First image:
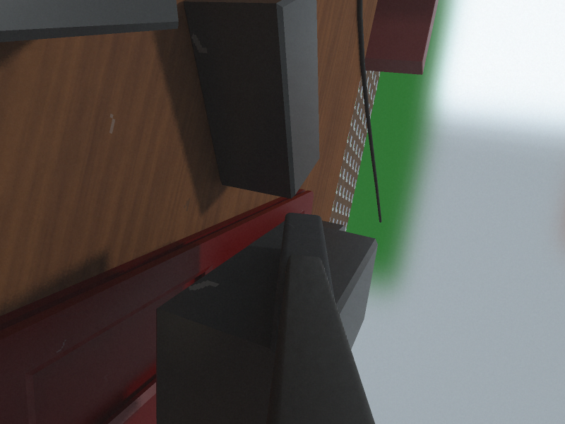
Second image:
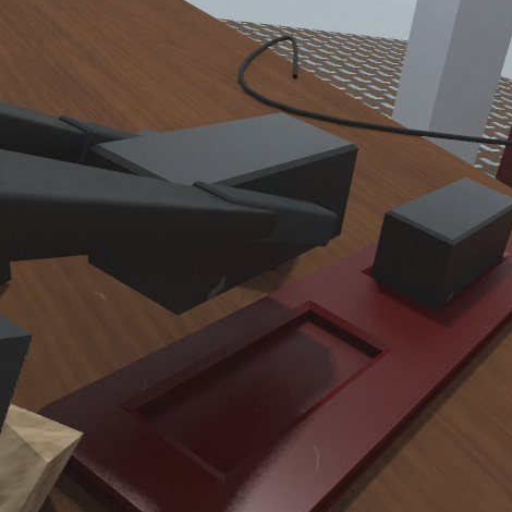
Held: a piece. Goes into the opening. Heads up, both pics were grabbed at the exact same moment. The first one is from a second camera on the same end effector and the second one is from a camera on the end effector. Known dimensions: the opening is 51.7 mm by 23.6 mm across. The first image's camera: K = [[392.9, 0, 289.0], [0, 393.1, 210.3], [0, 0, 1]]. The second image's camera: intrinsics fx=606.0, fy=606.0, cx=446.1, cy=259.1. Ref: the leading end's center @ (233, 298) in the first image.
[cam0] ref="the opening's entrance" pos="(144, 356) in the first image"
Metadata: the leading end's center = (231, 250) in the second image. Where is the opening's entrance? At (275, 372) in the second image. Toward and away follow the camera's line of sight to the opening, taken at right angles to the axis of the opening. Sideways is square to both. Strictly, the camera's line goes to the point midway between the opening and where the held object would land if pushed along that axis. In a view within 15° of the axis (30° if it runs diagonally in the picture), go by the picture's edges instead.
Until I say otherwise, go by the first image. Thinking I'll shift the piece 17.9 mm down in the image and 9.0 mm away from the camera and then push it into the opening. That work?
No. Twist the piece 3° clockwise, as seen from its tail end. Then make that move, and push it straight in.

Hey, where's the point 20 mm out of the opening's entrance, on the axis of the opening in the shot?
(216, 385)

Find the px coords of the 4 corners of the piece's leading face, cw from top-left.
(156, 309), (282, 222), (275, 292), (156, 417)

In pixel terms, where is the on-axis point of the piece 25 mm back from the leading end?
(345, 334)

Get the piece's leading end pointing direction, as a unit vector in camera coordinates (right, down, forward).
[-0.92, -0.21, 0.33]

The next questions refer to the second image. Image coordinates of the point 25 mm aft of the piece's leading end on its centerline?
(243, 144)

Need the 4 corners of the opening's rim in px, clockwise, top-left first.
(134, 405), (310, 305), (383, 347), (224, 470)

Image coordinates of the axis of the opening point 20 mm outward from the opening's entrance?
(287, 297)

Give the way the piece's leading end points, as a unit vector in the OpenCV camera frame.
[-0.26, 0.85, 0.45]

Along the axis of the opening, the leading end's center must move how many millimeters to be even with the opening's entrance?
20.4 mm

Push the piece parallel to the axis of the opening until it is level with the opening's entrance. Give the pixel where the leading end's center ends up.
(223, 325)

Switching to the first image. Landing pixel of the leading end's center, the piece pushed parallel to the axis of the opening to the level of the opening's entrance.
(157, 274)

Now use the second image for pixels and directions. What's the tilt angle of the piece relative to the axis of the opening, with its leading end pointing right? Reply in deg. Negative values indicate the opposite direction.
-1

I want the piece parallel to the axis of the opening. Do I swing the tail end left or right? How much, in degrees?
Left, 1°
